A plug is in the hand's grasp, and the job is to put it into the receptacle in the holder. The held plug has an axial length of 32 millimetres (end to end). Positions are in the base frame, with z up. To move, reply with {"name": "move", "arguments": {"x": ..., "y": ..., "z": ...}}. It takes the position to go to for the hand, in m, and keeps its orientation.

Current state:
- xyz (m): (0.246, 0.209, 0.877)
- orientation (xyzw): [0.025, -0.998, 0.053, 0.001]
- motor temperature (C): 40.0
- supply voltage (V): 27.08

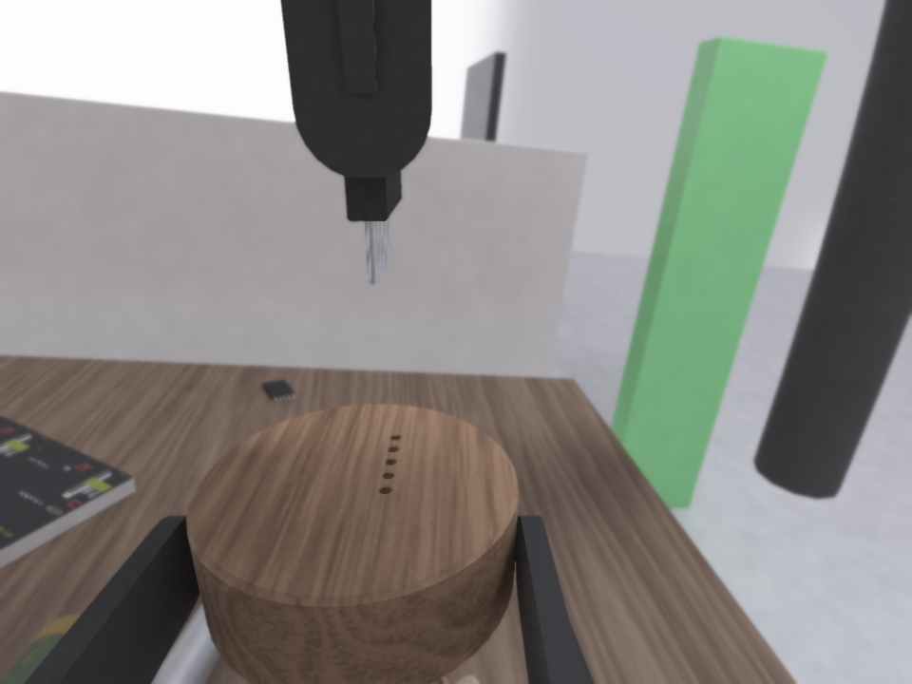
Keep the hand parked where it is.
{"name": "move", "arguments": {"x": 0.246, "y": 0.209, "z": 0.877}}
